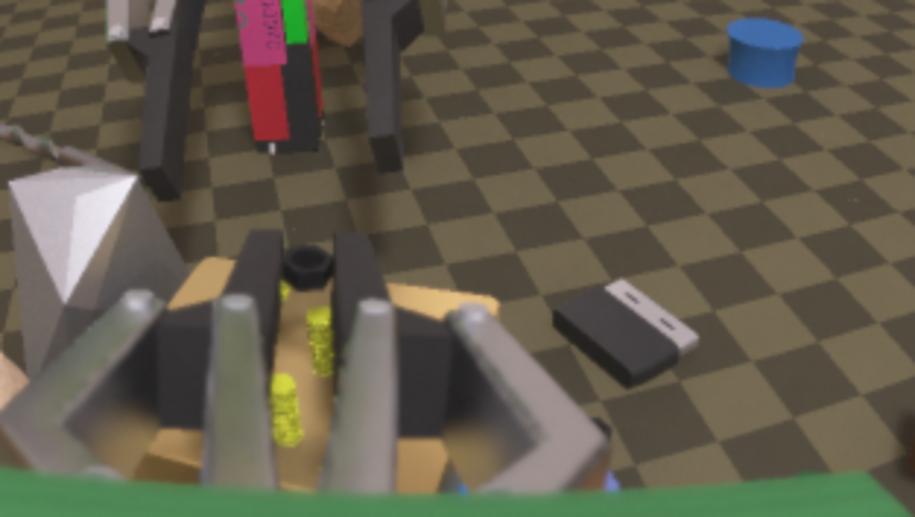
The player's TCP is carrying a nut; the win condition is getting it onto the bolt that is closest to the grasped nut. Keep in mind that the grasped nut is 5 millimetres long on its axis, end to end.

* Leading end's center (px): x=306, y=278
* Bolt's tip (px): x=319, y=313
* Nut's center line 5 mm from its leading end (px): x=307, y=259
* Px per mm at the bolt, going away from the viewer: 2.9
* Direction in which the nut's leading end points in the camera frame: [-0.01, 0.88, 0.48]
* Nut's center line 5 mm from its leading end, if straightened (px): x=304, y=259
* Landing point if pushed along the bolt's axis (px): x=311, y=317
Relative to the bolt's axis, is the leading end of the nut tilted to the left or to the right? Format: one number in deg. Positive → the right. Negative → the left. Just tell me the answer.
-7.4
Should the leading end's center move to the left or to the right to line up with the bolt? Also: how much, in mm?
Right, 1.8 mm
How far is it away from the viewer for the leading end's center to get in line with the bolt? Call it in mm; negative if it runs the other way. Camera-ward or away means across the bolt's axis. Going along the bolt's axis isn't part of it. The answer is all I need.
1.1
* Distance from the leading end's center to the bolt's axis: 2.1 mm
